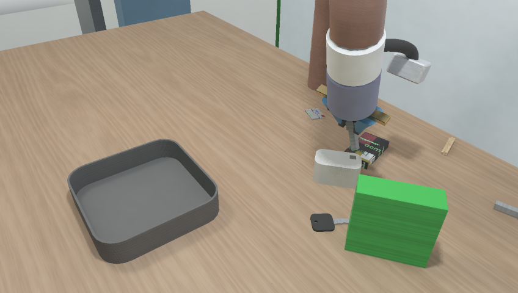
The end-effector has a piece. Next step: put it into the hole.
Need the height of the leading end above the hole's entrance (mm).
13.8 mm
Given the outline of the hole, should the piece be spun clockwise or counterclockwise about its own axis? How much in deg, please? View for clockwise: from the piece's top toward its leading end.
Can't tell exactly from this view: somewhere between 12° counterclockwise and 79° counterclockwise. A closer look or another angle would help.
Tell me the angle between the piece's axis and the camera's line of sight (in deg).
73°
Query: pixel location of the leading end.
[355, 149]
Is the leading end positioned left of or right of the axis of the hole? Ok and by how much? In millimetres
right, 1.1 mm
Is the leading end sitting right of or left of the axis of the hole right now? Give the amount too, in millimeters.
right, 1.1 mm
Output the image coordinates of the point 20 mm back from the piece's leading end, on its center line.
[353, 134]
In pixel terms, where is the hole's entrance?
[353, 157]
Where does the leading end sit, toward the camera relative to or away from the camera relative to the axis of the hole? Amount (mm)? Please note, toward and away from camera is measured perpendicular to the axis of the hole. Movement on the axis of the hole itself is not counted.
Hard to tell from this view: probably between 6.0 mm toward and 5.0 mm away. A closer look or another angle would help.
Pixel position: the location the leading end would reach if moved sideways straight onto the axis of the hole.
[354, 148]
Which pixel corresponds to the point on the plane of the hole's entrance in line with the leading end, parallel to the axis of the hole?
[353, 157]
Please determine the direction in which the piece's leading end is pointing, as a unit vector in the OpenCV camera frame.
[0.20, 0.95, 0.24]
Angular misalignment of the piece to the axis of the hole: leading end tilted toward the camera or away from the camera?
toward
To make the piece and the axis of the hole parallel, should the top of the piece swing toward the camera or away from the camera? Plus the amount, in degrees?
toward, 17°
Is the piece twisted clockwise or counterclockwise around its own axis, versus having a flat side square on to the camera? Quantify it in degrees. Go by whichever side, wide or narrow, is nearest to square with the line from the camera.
Can't tell exactly from this view: probably between 67° clockwise and 1° counterclockwise. A closer look or another angle would help.
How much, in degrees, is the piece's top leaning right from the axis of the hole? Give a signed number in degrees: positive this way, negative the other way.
-18
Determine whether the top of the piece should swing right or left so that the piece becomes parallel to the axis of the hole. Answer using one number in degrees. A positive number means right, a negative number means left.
18
